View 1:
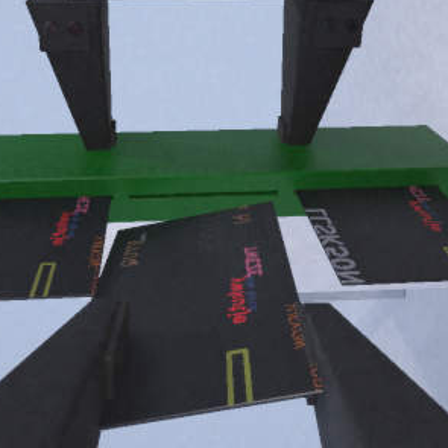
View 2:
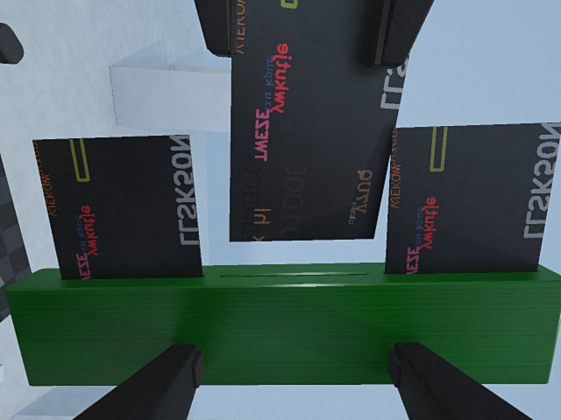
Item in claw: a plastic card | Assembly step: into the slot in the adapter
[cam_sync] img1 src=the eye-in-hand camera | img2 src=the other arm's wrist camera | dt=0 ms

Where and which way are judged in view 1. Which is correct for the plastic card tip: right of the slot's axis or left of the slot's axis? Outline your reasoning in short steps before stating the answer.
Tip at (194, 216), slot at (204, 195)
Gap along the axis ≈ 13.1 mm
Pushed straight in, it lands at (192, 197)
Its miss has a component of 12.5 px left
Scale that way ≈ 2.75 px/mm
Offset = 12.5 / 2.75 = 4.5 mm
So: left

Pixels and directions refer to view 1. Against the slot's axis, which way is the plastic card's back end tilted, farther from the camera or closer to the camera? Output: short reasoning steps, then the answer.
If it were straight, the plastic card would be seen about 32° from end-on
It's seen about 25° from end-on
Its back end leans 32 - 25 = 7° closer to the camera, so its tip points farther from the camera
So: closer

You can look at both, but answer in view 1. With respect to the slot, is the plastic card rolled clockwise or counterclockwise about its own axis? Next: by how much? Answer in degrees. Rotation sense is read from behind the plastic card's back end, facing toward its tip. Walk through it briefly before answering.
Across its tip, its midline runs from (122, 230) to (268, 202)
Matched to the slot, that would run from (120, 215) to (270, 217)
So it's rolled about 12° counterclockwise
So: counterclockwise, 12°

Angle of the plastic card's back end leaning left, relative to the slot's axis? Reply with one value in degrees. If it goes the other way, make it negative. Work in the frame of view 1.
5

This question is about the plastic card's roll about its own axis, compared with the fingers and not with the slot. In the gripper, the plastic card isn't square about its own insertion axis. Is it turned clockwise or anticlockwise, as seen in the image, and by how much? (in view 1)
anticlockwise, 12°

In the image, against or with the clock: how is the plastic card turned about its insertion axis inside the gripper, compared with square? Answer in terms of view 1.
against the clock

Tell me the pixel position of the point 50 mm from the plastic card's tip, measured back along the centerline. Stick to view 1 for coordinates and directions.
(187, 302)

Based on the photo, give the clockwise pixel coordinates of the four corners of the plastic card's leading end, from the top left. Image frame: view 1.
(121, 229), (268, 201), (269, 203), (122, 231)

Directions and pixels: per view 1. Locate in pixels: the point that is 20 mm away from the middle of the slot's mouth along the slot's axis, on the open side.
(209, 226)

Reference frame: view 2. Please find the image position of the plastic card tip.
(304, 240)

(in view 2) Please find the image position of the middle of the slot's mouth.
(292, 274)

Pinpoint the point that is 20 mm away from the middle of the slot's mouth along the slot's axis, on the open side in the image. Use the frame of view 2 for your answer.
(291, 222)

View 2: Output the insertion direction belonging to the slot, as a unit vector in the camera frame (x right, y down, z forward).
[0.03, 0.97, 0.23]

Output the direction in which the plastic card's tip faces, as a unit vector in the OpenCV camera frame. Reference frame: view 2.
[-0.07, 0.93, 0.35]

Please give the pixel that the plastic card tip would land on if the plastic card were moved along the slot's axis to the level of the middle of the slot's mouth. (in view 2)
(305, 273)

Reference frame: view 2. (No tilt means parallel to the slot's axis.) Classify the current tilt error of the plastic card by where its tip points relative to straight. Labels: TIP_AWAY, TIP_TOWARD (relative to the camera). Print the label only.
TIP_AWAY

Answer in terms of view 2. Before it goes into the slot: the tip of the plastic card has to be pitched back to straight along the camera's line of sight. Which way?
Toward the lens
